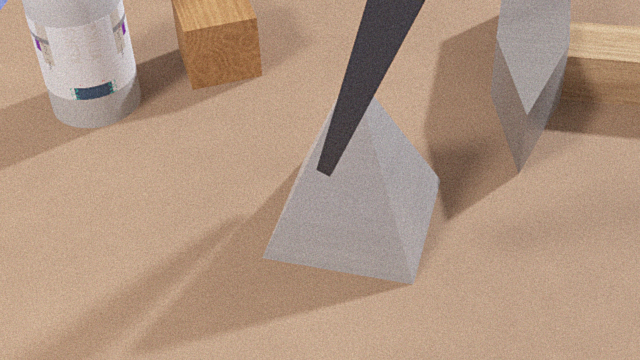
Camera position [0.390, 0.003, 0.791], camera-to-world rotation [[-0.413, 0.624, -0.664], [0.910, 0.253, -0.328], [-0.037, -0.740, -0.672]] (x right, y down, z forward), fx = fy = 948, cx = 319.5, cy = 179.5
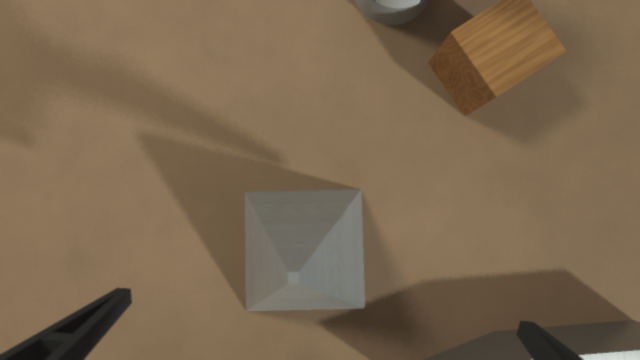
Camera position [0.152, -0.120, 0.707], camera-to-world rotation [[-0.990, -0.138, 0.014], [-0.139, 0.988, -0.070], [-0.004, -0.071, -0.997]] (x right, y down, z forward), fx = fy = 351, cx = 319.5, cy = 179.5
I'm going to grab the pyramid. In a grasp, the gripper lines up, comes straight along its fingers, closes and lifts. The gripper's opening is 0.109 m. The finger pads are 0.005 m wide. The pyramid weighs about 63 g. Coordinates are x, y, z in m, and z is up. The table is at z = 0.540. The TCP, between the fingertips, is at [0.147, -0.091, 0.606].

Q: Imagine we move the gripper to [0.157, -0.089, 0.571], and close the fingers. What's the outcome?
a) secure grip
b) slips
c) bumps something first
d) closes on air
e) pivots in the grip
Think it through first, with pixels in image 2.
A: Open fingertips: [154, 272] and [439, 295]
Their height above the table: 0.031 m
Way in: clear.
The fingers overlap it by 0.012 m from their tips.
Width at the pads: 0.030 m
Once gripped, the pads press on it about 25° from head-on.
Weight: about 63 g
Center of mass: [302, 254]
The pads can hold that.
Answer: a
